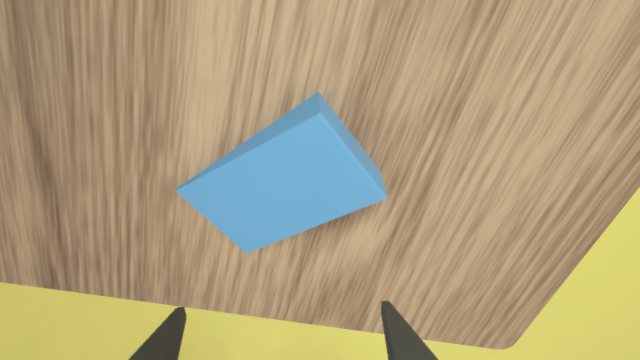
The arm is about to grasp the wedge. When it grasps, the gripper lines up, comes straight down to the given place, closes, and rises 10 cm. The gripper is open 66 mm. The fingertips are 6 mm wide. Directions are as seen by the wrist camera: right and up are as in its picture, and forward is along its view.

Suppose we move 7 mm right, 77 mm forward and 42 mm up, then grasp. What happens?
A finger hits the wedge on the way in.
